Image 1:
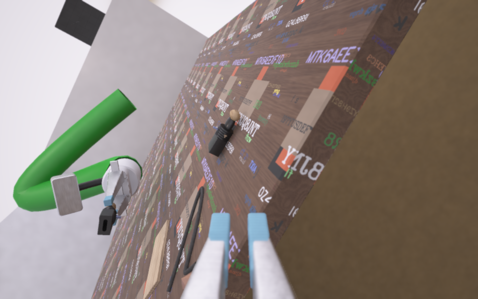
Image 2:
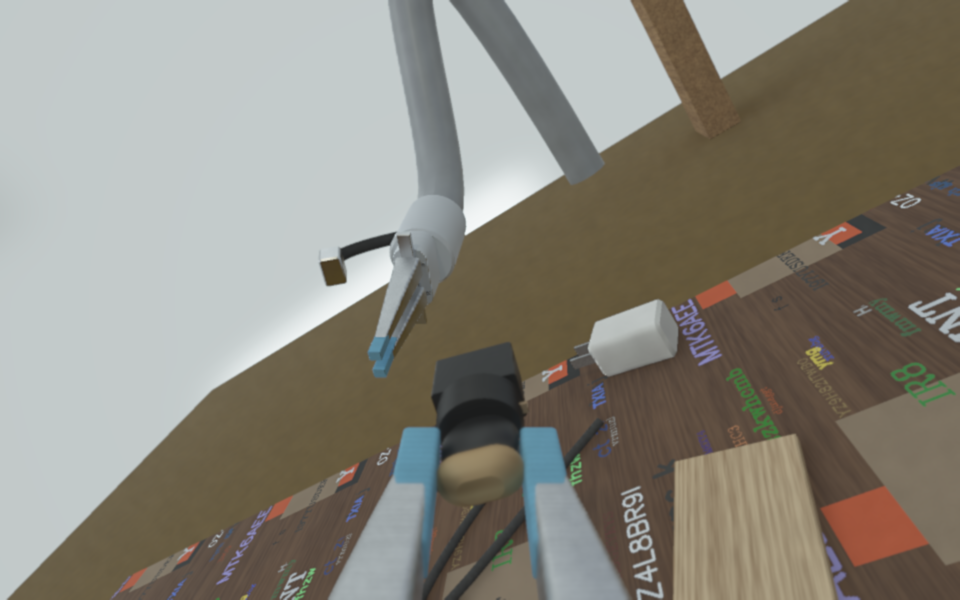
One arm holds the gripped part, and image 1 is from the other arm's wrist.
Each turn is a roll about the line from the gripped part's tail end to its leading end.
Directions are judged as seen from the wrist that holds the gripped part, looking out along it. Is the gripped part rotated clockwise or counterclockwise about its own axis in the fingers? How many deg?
16° counterclockwise

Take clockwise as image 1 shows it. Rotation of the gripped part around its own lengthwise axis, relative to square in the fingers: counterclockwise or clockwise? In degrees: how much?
16° clockwise

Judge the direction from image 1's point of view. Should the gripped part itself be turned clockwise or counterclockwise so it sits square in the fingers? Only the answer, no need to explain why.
counterclockwise
